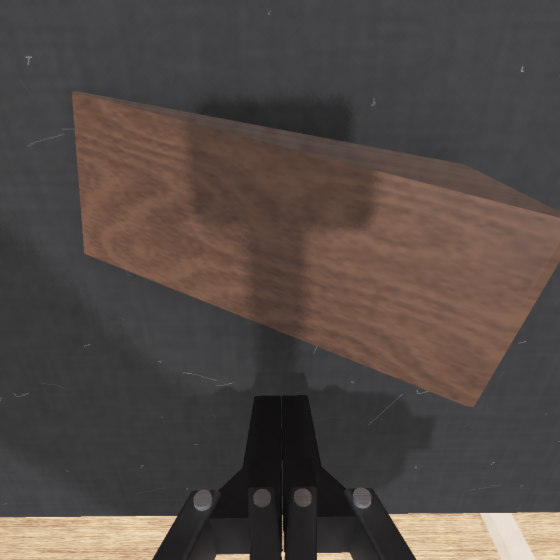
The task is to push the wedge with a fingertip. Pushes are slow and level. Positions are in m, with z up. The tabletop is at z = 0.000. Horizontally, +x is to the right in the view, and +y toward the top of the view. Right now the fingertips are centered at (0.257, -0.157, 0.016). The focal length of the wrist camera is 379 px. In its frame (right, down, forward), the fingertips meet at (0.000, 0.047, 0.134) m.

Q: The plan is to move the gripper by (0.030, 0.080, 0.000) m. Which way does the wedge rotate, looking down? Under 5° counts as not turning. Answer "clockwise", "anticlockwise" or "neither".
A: anticlockwise

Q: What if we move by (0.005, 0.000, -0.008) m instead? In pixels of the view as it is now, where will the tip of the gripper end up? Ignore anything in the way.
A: (293, 395)

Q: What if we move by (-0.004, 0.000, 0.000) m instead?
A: (270, 413)

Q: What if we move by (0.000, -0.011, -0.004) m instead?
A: (280, 425)

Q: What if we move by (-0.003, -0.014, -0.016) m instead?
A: (273, 407)

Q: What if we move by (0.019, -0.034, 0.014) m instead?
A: (334, 508)

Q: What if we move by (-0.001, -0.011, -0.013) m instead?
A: (277, 406)

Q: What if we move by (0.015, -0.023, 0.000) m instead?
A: (319, 455)
